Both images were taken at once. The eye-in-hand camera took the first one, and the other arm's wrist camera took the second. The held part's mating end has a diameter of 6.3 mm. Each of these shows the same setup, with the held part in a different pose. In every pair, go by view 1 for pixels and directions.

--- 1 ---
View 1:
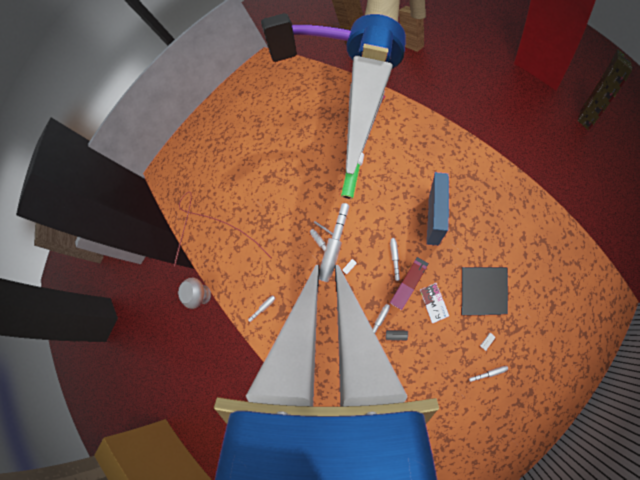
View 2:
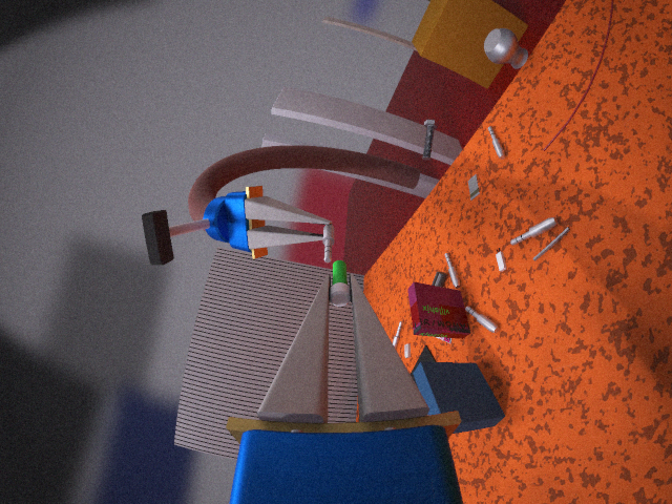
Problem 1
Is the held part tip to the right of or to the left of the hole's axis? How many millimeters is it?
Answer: Right, 0.2 mm

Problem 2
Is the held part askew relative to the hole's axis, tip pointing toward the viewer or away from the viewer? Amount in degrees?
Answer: Away, 0.1°

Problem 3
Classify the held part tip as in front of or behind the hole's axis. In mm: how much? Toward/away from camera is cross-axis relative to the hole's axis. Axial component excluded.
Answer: In front, 9.3 mm

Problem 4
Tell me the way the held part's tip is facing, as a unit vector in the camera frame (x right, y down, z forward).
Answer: [0.28, -0.95, 0.12]

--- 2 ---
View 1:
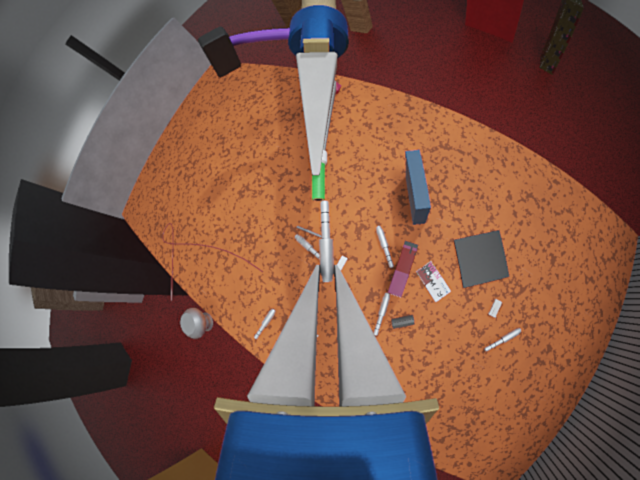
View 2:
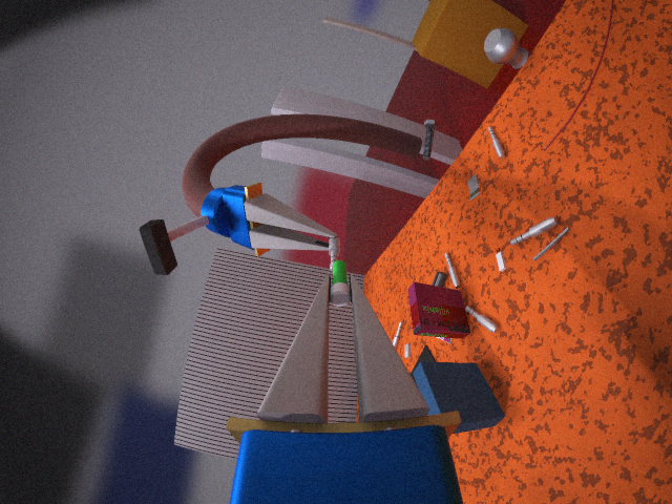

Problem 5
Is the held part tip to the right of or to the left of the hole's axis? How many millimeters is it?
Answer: Right, 4.9 mm

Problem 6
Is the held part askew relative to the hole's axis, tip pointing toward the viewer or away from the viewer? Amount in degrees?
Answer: Away, 0.1°

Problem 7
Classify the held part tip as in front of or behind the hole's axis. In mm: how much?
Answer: In front, 4.4 mm

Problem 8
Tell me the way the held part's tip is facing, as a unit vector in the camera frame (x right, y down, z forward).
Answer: [-0.04, -0.99, 0.11]
